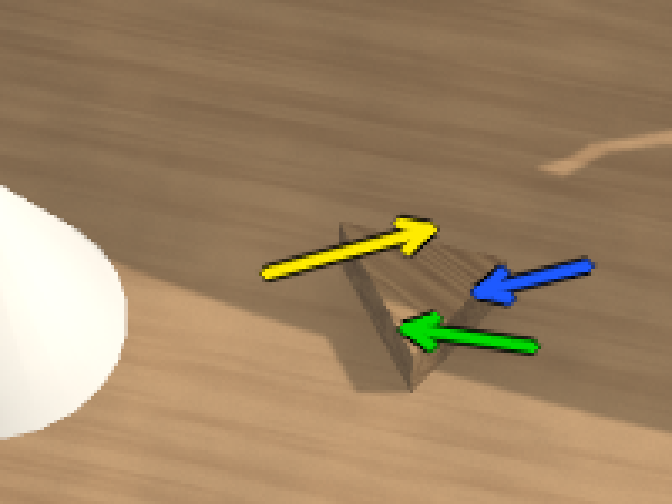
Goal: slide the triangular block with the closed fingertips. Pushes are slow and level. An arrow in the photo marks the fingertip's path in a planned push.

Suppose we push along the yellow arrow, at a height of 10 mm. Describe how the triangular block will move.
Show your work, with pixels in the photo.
The push goes from [267, 273] to [429, 229].
In the photo, it goes mostly right.
The center of mass is at [418, 297].
The push's line passes above the center of mass.
Pushing right, above the center of mass, turns it clockwise.
Answer: It slides, and turns clockwise by about 60° (seen from above).
